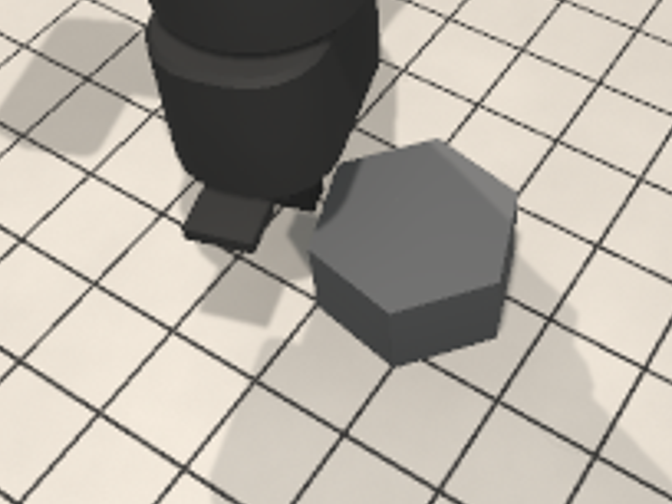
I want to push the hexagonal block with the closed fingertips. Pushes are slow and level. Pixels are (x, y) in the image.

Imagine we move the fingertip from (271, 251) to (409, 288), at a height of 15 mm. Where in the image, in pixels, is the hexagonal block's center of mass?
(416, 249)

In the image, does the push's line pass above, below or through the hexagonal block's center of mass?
Below it

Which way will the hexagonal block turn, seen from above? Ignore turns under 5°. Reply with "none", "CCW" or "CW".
CCW
